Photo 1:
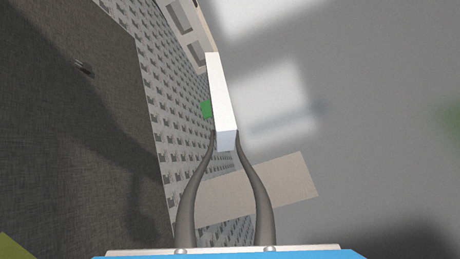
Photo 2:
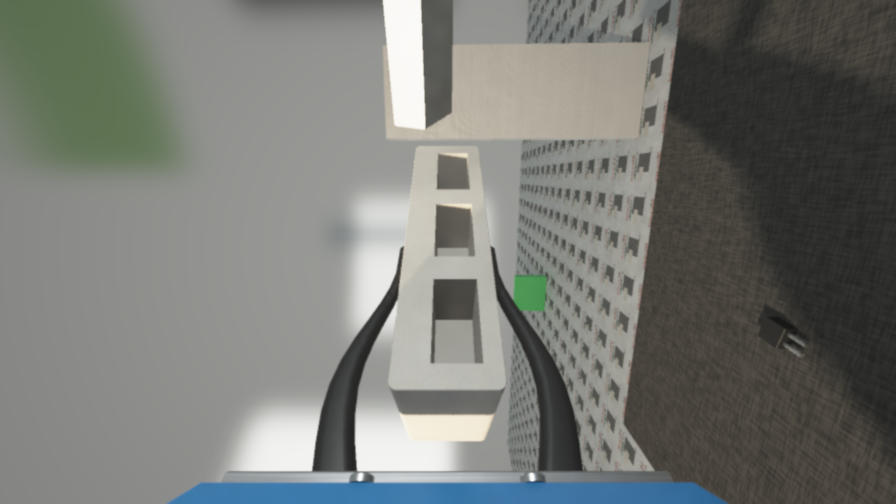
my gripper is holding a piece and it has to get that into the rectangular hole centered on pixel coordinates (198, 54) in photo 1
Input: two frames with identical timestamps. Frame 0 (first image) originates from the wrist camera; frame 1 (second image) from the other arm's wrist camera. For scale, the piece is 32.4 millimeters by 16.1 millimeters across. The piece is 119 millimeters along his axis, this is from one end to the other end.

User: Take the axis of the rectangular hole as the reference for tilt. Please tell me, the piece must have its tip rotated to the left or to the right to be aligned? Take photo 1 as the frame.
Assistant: To the right.
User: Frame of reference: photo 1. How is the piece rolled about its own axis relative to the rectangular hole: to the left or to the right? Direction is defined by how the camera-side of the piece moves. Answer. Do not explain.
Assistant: Right
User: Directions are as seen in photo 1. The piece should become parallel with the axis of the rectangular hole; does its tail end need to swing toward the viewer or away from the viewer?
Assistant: Toward
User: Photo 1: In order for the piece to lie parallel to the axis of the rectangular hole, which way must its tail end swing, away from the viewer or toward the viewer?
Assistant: Toward
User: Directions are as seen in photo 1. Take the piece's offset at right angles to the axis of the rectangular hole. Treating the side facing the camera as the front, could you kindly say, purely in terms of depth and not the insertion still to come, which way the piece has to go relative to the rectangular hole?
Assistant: Toward the front
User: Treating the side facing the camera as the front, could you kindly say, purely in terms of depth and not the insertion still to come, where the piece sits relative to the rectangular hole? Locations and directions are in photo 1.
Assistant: Behind it
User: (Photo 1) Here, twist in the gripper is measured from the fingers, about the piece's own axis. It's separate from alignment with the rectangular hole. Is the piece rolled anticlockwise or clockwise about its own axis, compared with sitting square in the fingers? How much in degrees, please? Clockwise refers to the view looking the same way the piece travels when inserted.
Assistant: 1° clockwise
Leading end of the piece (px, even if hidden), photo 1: (212, 64)
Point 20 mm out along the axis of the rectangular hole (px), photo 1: (197, 60)
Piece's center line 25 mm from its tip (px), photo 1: (214, 76)
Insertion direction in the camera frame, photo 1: [-0.10, -0.66, 0.75]
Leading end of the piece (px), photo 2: (425, 119)
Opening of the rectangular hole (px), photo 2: (453, 170)
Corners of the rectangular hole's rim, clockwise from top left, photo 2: (437, 153), (467, 153), (470, 189), (436, 189)
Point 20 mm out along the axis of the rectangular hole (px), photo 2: (453, 135)
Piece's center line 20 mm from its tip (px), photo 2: (423, 75)
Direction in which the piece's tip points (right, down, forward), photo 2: [0.00, 0.80, 0.60]
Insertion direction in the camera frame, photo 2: [0.00, 0.67, 0.74]
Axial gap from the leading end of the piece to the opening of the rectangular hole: 22.4 mm
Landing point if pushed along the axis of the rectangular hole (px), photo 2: (427, 158)
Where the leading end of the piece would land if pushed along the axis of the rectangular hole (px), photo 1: (211, 58)
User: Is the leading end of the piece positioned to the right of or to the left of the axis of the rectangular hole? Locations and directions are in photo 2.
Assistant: Left
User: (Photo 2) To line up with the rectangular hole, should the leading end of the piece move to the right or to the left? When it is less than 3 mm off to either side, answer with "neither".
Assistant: Right
